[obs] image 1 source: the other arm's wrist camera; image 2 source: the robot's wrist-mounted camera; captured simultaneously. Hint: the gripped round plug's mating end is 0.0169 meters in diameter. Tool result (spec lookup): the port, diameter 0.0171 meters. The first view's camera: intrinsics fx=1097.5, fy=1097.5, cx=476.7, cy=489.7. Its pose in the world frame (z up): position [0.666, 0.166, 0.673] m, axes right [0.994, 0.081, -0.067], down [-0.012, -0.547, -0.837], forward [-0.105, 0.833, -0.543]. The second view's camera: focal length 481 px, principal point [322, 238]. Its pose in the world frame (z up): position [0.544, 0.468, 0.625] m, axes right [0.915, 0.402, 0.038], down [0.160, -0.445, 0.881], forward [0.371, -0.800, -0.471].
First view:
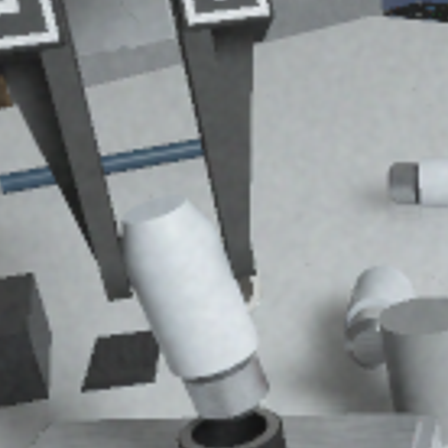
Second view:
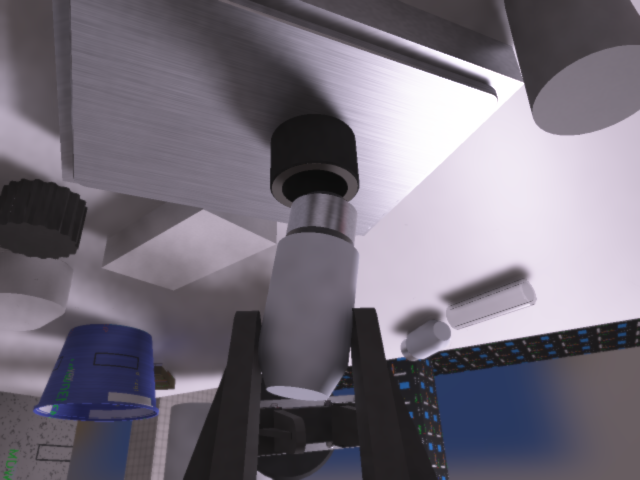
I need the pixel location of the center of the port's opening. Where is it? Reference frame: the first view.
[229, 429]

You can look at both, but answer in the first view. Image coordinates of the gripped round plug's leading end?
[236, 407]

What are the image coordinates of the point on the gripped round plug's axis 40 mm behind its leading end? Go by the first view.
[167, 241]

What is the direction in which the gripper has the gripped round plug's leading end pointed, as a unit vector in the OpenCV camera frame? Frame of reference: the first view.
[0.22, 0.79, 0.57]

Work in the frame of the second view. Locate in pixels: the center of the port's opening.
[314, 189]

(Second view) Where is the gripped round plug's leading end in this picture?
[325, 204]

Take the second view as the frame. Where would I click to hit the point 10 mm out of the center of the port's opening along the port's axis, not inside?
[316, 222]

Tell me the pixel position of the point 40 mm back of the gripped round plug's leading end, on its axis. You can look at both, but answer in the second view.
[302, 360]

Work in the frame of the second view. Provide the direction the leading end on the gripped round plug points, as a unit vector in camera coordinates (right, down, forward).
[0.13, -0.87, 0.47]

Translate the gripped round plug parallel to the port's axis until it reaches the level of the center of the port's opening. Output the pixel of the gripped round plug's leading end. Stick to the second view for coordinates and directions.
[324, 188]

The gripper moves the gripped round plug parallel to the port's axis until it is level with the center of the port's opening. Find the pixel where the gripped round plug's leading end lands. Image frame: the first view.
[240, 426]

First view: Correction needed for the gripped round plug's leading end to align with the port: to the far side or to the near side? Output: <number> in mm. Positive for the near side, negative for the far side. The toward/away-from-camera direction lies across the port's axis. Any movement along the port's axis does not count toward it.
0.3

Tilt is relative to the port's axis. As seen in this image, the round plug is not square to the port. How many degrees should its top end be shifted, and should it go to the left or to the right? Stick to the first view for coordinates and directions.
9 degrees, to the right

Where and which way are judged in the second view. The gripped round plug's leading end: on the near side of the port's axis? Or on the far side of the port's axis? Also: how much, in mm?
Near side, 0.1 mm
